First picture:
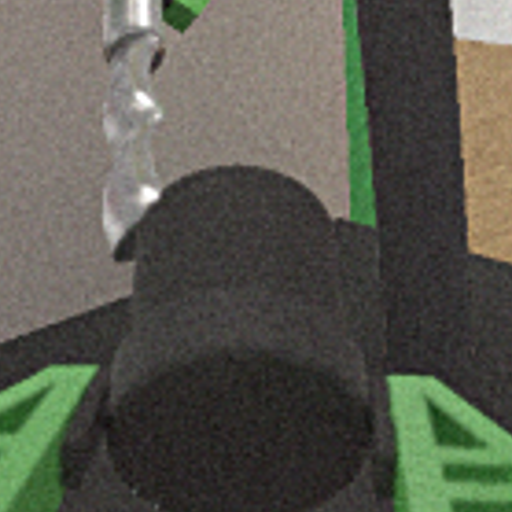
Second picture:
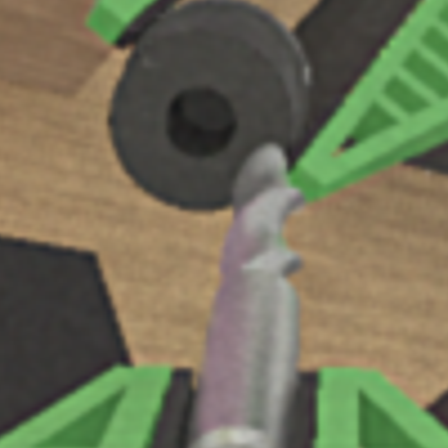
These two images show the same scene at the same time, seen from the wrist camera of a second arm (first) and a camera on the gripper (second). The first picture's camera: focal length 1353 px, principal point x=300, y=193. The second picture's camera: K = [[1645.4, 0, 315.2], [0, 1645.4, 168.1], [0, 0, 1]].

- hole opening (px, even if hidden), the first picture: x=235, y=242
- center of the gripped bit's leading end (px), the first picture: x=140, y=238
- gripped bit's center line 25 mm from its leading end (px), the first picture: x=136, y=125
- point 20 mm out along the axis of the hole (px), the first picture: x=233, y=140
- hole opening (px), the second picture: x=200, y=122
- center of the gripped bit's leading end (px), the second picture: x=272, y=175
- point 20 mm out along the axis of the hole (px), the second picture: x=185, y=152
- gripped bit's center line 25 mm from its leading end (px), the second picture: x=264, y=242
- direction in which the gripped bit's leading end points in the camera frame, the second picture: [0.01, -0.28, 0.96]
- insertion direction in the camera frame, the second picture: [0.02, -0.19, 0.98]
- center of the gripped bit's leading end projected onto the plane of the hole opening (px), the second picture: x=272, y=175
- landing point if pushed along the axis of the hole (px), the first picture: x=139, y=241

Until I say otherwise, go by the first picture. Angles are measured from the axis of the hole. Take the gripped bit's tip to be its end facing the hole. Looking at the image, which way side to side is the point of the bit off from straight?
Right

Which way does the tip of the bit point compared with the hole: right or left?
Right

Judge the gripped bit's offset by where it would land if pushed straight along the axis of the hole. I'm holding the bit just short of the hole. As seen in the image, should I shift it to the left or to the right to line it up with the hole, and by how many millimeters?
To the right, 10.8 mm

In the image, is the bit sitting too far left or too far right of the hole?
Left

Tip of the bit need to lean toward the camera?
No

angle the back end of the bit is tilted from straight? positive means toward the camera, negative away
-4°

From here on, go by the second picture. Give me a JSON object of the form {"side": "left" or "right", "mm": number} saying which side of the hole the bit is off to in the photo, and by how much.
{"side": "right", "mm": 8.7}

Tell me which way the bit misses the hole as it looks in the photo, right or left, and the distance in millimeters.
Right, 8.7 millimeters
